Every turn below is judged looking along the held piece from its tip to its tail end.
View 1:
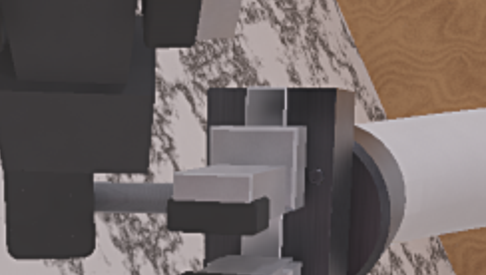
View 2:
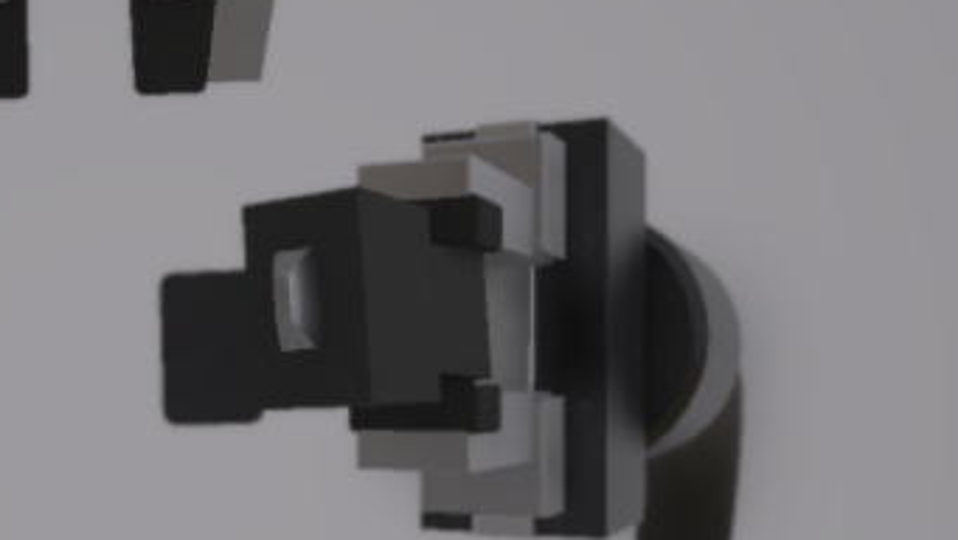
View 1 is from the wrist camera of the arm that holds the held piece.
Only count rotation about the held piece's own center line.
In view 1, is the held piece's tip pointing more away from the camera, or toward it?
away
